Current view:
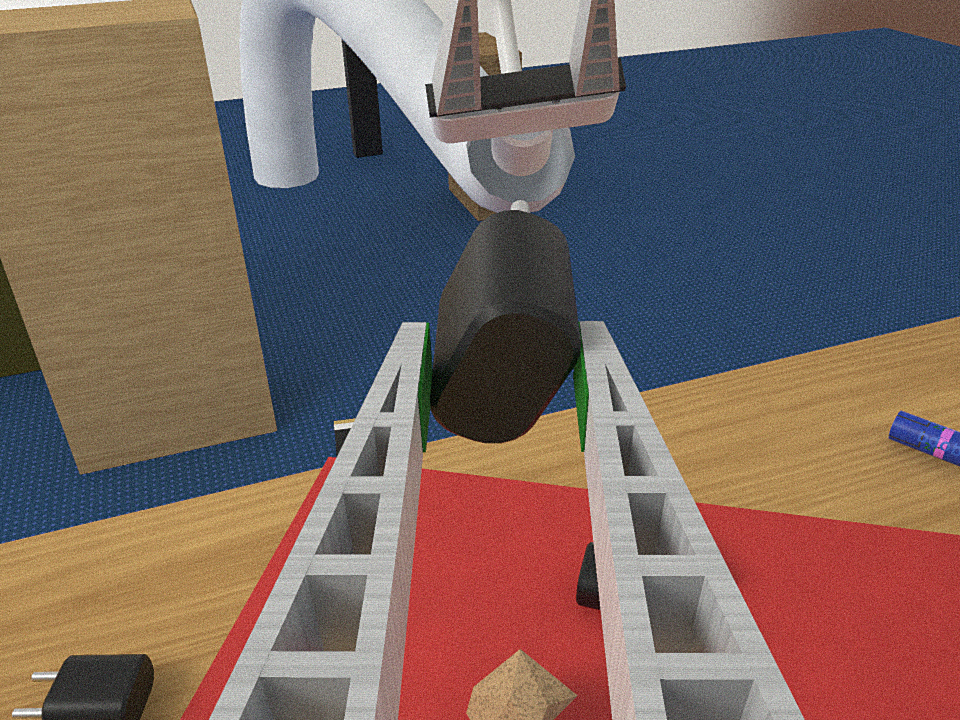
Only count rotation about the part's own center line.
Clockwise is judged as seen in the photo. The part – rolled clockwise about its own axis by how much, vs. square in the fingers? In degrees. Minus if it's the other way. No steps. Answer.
+26
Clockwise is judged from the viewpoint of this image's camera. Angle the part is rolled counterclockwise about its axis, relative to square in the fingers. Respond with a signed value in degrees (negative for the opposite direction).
-26
